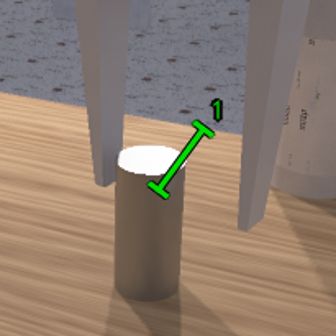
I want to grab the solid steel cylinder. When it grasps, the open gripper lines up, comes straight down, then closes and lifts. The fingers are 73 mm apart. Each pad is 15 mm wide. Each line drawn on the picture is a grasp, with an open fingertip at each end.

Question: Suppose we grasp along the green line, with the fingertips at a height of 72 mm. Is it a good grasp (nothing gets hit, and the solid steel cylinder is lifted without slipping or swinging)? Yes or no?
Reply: No
